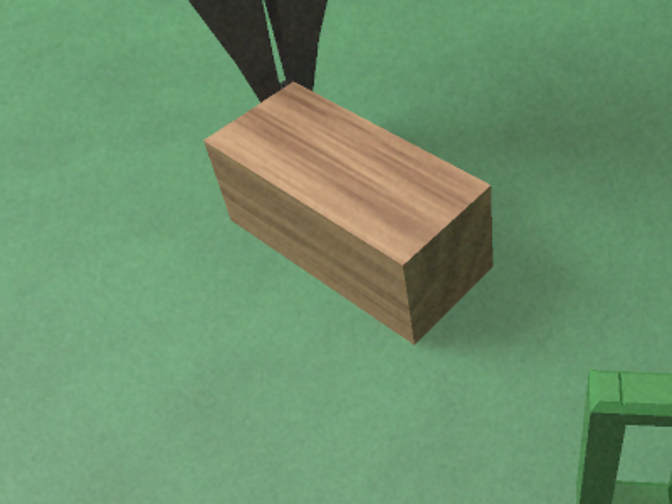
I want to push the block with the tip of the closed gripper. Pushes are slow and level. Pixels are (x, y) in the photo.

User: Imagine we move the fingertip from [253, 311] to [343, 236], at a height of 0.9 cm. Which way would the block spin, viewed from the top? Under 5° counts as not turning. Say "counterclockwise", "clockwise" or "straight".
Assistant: straight
